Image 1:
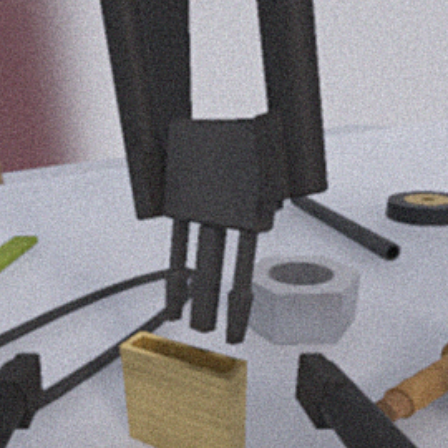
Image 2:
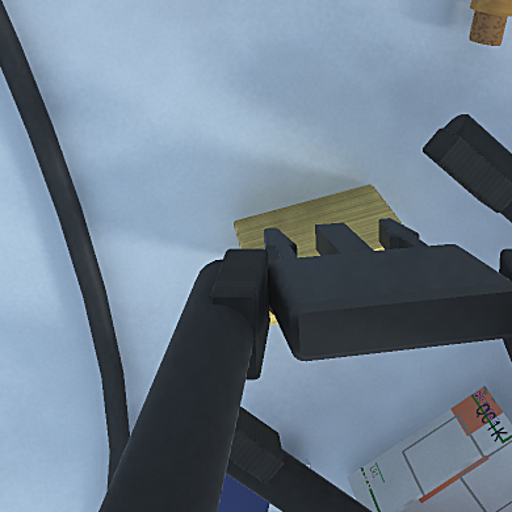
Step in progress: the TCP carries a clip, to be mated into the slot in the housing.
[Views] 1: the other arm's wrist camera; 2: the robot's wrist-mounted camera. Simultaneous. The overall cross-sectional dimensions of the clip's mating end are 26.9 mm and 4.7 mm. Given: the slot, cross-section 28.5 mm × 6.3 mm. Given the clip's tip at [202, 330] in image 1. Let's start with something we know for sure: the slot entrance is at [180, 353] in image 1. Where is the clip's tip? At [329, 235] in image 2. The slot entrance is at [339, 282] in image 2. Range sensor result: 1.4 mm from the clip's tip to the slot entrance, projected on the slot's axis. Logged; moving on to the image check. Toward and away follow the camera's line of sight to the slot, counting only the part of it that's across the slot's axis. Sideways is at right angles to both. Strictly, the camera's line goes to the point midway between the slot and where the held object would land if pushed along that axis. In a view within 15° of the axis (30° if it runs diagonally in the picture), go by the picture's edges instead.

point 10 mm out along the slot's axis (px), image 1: [179, 317]
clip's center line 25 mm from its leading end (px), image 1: [212, 235]
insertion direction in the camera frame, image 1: [0.07, 0.88, 0.46]
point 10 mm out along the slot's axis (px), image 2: [353, 307]
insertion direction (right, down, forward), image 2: [-0.24, -0.38, 0.89]
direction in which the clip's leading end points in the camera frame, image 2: [-0.22, -0.19, 0.96]
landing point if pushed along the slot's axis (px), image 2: [327, 232]
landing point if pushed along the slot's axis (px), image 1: [202, 334]
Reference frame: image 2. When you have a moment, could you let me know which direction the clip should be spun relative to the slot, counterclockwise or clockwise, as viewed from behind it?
Counterclockwise
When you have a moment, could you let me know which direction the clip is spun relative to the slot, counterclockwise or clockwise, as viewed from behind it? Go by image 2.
Clockwise
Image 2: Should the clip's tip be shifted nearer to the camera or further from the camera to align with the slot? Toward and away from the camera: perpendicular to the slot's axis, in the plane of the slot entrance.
further
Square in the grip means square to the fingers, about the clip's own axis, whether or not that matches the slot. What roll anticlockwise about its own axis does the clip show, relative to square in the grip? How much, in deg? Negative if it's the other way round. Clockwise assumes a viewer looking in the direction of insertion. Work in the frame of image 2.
2
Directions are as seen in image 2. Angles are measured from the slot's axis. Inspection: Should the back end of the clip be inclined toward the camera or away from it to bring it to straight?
The back end should be inclined 11° away from the camera.
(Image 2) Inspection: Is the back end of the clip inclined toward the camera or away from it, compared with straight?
The back end is inclined 11° toward the camera.
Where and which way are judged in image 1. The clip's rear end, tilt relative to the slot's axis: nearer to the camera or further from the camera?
further
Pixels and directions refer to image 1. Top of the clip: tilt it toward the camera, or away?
Toward
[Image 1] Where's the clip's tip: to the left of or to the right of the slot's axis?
right
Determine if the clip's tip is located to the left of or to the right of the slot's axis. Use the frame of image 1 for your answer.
right
